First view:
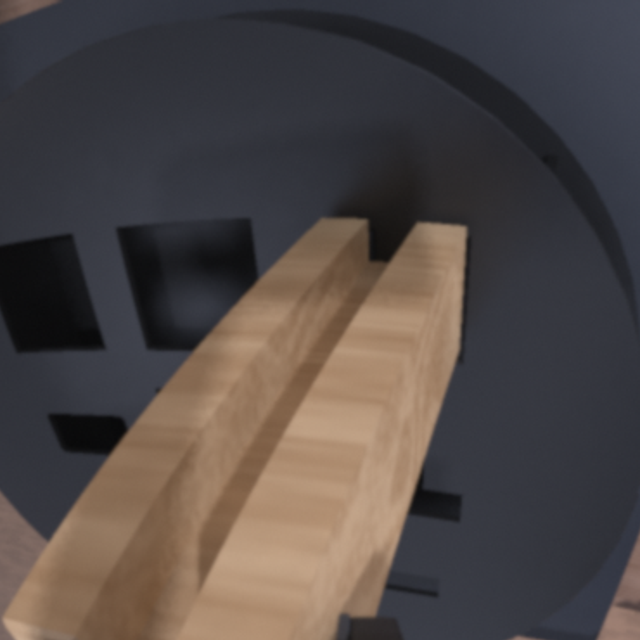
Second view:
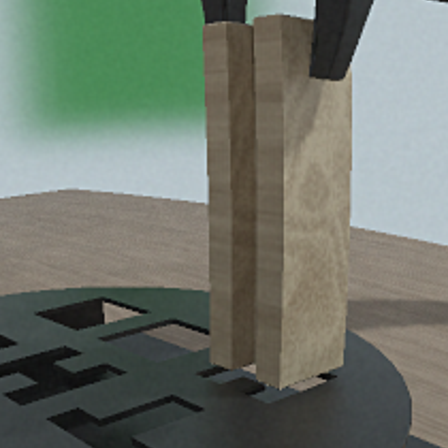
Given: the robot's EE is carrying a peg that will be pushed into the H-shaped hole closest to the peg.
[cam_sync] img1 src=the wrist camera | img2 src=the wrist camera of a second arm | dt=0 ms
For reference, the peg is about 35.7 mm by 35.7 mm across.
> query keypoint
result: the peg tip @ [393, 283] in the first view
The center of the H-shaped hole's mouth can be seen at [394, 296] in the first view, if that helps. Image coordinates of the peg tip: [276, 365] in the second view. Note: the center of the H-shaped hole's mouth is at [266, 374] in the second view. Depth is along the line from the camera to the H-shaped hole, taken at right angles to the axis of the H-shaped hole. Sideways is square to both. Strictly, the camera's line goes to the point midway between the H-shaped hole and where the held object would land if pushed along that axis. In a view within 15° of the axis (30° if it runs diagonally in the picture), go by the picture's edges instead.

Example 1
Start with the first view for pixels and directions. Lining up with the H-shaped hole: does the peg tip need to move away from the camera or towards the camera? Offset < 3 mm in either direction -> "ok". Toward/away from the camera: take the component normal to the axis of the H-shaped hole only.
away
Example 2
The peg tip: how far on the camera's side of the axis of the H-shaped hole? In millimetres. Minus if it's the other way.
+4.7
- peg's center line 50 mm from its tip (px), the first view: [333, 385]
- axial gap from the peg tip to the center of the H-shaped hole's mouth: 2.7 mm
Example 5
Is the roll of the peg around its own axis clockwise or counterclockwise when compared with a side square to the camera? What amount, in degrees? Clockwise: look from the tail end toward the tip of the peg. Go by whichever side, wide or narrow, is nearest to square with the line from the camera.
counterclockwise, 28°
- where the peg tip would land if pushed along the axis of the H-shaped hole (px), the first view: [396, 279]
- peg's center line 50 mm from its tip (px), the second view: [279, 233]
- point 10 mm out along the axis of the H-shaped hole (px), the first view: [385, 312]
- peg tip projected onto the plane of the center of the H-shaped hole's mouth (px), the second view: [276, 371]
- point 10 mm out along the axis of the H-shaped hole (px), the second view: [267, 349]
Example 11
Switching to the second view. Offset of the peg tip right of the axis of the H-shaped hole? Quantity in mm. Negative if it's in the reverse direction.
+3.7
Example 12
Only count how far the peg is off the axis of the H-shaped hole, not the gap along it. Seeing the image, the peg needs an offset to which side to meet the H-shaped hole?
The left
